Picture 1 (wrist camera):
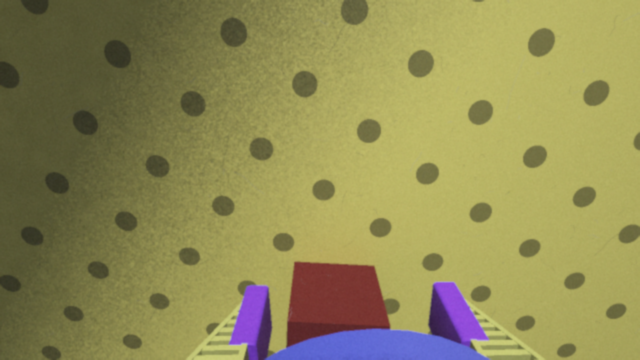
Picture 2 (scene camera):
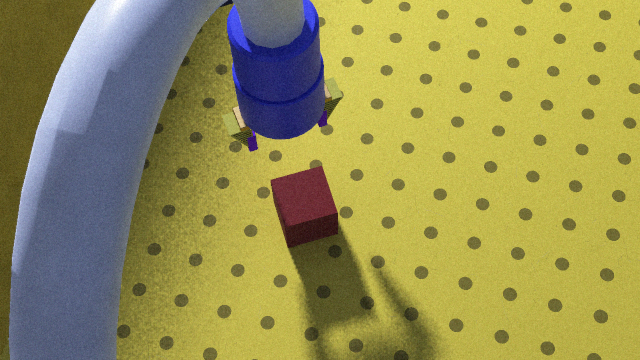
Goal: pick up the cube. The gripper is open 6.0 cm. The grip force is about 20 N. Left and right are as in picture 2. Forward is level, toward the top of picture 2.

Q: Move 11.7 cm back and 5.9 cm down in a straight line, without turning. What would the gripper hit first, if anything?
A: The cube
